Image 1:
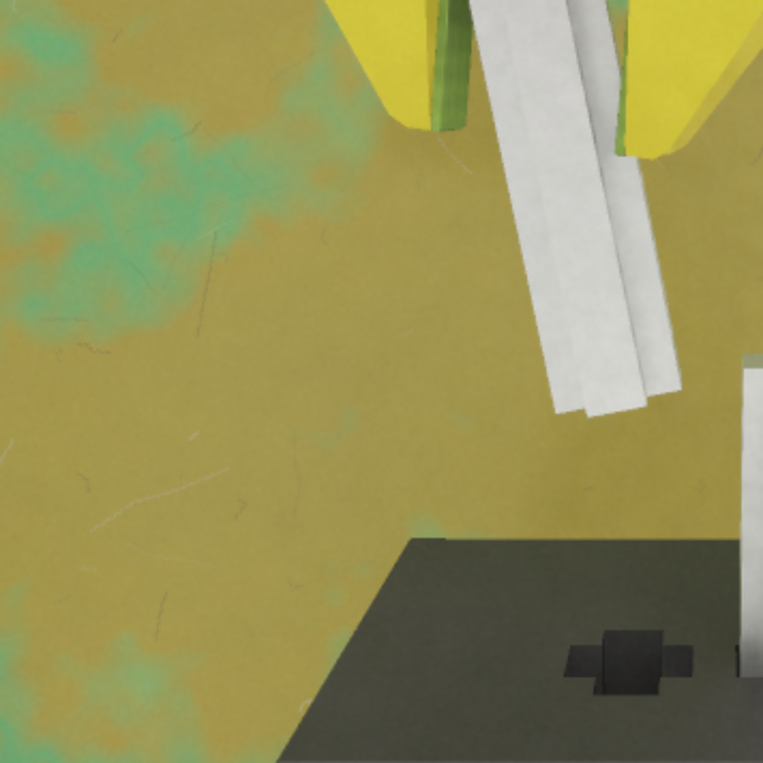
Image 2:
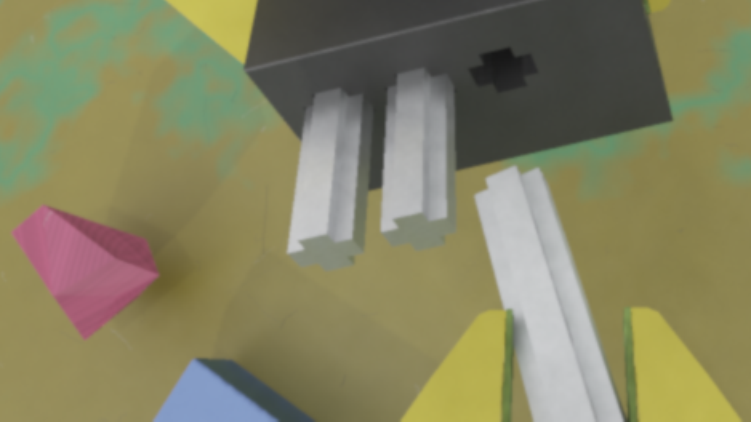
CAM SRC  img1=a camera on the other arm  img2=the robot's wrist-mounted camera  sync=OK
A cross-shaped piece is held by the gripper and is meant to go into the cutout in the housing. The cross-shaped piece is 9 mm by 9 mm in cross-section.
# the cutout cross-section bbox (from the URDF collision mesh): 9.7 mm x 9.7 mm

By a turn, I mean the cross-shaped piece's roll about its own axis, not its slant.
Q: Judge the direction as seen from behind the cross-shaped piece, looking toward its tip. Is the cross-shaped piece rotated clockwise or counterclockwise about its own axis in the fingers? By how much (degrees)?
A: 15° counterclockwise
